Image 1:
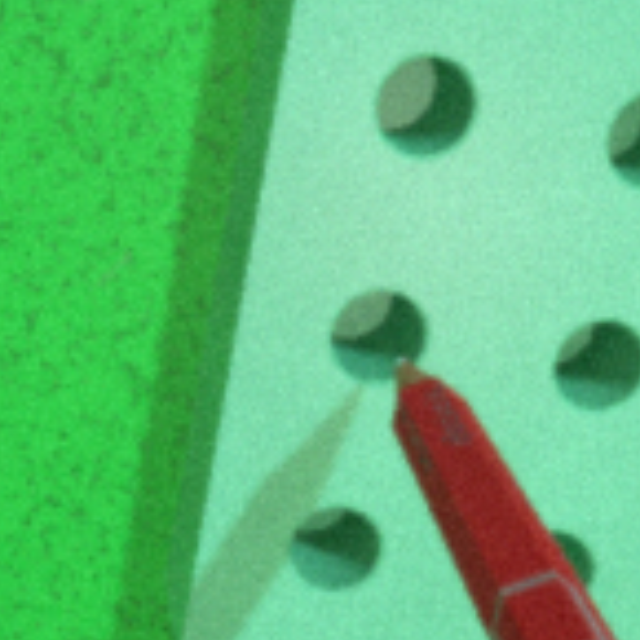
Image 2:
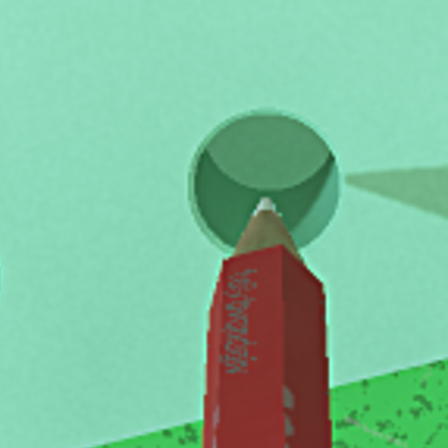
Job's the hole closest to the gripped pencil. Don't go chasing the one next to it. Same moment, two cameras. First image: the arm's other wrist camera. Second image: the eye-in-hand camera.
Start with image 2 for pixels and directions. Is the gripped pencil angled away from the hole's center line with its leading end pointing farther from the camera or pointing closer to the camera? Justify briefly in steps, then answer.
If it were straight, the gripped pencil would be seen about 16° from end-on
It's seen about 20° from end-on
Its tail end leans 20 - 16 = 4° farther from the camera, so its leading end points closer to the camera
Answer: closer
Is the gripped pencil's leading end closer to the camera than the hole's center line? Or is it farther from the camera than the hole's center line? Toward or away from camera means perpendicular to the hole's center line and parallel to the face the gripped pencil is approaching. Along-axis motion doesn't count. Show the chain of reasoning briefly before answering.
Image 2: leading end at (266, 203), hole at (267, 187)
Image 1: leading end at (399, 360), hole at (379, 338)
Let g be the gap along the axis, d the offset away from image 2's camera, and s the offset to the right in image 2
s ≈ 0.0 mm
In image 2 it looks 1.3 mm out along the axis: 0.28 g + 0.96 d = 1.3
In image 1 it looks 4.0 mm out along the axis: 0.35 g - 0.82 d + 0.44 s = 4.0
Solving: g = 8.7 mm, d = -1.2 mm
Answer: closer
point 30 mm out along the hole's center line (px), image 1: (430, 410)
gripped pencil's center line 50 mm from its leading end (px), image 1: (475, 500)
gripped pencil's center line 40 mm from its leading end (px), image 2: (266, 392)
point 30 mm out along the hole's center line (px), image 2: (263, 293)
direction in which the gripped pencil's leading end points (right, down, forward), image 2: [0.00, -0.51, 0.86]
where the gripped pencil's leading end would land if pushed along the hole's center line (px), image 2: (267, 175)
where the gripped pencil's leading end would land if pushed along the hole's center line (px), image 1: (386, 341)
